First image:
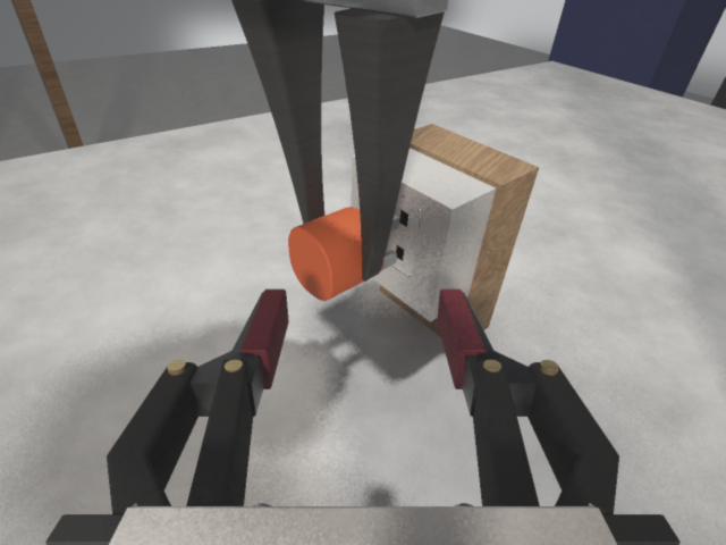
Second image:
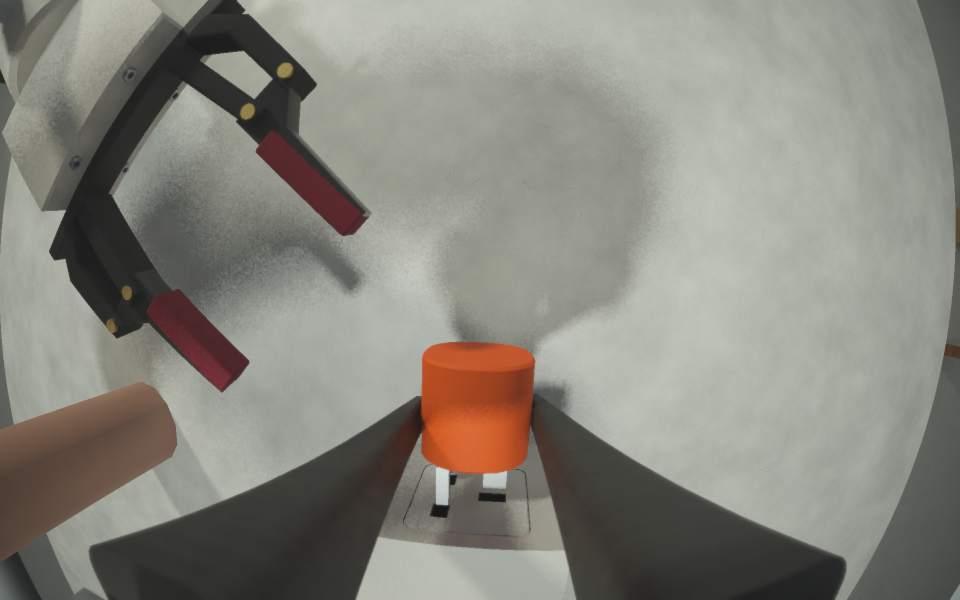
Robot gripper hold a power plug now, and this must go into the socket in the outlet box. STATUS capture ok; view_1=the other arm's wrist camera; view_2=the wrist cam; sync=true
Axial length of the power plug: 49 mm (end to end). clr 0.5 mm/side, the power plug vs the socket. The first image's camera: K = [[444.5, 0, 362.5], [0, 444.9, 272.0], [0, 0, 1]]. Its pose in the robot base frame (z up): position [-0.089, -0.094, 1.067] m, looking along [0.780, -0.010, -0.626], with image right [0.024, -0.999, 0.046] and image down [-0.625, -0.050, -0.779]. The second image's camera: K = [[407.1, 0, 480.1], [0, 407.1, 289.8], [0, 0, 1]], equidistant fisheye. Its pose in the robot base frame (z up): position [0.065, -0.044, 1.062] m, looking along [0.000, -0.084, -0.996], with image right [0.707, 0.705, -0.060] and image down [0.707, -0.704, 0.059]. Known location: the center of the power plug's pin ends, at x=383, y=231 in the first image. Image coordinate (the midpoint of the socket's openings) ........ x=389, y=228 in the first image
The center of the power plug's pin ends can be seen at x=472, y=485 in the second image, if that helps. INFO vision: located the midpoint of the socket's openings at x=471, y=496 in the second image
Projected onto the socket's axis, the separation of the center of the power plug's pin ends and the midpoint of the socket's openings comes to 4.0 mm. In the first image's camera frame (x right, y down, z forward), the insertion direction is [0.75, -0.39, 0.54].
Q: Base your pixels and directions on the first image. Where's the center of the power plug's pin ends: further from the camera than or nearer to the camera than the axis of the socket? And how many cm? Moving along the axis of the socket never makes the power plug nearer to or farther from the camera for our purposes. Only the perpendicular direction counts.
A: 0.1 cm further
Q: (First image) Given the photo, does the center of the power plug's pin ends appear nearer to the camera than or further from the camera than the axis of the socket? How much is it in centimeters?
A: 0.1 cm further
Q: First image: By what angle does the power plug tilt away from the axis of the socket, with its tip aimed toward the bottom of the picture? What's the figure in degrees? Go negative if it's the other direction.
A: 1
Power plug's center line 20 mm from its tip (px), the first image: x=354, y=244
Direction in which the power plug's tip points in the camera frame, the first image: [0.75, -0.38, 0.54]
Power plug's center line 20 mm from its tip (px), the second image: x=475, y=436
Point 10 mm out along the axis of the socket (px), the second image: x=471, y=472
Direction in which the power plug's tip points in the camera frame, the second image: [-0.05, 1.00, 0.07]
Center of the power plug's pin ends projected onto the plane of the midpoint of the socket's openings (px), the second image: x=472, y=495
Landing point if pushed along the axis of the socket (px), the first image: x=388, y=229
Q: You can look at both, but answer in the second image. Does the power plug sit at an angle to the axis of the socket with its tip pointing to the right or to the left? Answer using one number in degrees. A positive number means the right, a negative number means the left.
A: 0
